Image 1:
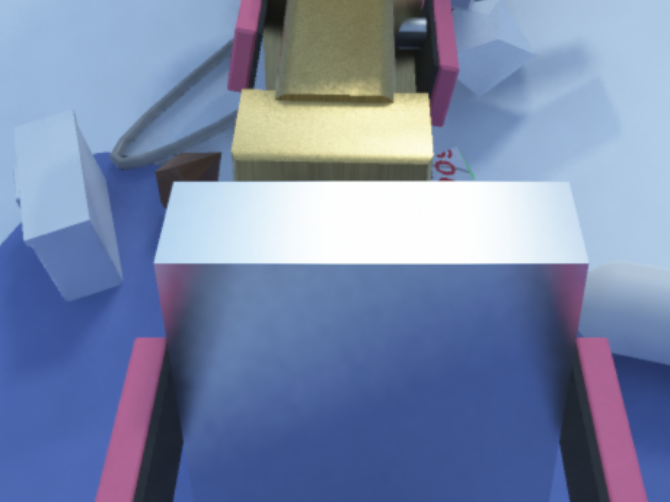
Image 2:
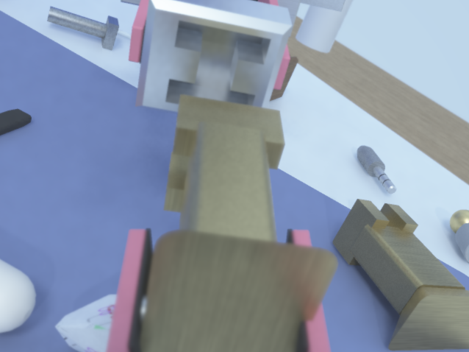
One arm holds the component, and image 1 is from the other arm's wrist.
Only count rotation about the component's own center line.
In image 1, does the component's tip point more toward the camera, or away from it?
Toward

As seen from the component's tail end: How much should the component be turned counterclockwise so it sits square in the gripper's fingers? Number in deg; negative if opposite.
+10
